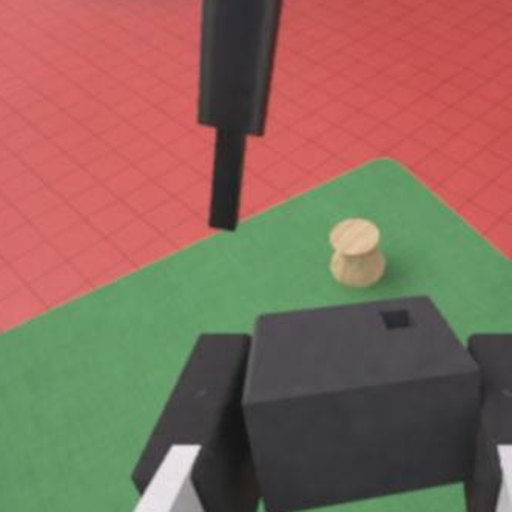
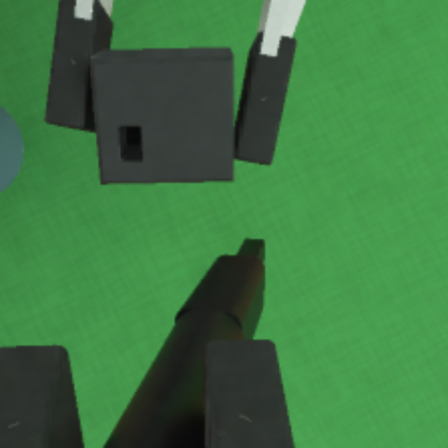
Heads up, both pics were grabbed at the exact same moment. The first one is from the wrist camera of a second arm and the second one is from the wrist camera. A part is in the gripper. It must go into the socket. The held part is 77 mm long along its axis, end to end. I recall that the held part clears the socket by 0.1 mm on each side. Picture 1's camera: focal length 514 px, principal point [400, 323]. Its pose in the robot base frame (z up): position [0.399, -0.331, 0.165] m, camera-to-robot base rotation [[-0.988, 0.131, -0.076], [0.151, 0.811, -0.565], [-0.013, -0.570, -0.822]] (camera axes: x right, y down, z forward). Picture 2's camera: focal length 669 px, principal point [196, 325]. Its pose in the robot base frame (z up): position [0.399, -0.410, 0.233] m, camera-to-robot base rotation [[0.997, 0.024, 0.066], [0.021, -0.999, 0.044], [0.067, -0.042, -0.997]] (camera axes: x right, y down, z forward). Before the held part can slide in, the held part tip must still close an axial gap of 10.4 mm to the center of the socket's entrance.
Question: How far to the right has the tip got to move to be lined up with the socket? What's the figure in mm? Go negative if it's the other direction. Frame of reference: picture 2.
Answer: -23
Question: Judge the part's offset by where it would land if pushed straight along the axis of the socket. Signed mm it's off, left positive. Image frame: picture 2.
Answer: -23 mm
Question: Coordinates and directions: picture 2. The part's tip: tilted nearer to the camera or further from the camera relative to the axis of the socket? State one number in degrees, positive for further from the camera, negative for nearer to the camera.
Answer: -0.7
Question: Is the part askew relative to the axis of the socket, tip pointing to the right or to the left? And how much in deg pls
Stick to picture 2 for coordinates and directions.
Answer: 15.4 deg right
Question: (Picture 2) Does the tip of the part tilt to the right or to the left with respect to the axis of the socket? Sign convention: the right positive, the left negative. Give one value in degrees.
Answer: 15.4
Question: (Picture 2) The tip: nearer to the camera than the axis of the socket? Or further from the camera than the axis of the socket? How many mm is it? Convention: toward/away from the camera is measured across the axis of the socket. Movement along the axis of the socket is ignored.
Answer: 18 mm further
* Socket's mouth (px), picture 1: [397, 317]
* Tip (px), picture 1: [223, 225]
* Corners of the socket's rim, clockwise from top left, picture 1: [379, 310], [407, 307], [418, 325], [386, 329]
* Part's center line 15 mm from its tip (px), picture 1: [233, 121]
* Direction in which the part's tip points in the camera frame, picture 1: [-0.21, 0.91, 0.36]
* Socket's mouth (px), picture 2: [130, 144]
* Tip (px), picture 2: [254, 253]
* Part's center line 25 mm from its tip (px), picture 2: [224, 313]
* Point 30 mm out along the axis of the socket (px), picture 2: [114, 190]
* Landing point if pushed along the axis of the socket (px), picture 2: [250, 234]
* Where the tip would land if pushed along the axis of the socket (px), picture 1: [236, 290]
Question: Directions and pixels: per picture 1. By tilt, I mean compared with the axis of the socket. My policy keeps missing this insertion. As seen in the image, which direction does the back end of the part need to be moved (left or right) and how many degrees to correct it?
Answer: Left, 15.4 degrees
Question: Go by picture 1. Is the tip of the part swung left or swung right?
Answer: It's swung left.
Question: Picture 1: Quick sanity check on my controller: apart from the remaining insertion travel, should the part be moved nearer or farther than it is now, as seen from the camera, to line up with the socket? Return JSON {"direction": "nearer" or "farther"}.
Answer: {"direction": "nearer"}
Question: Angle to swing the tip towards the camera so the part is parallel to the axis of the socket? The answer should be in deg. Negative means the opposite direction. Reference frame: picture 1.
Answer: -0.2
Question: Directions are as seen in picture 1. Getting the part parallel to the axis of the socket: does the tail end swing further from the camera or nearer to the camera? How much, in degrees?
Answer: 0.2 deg nearer
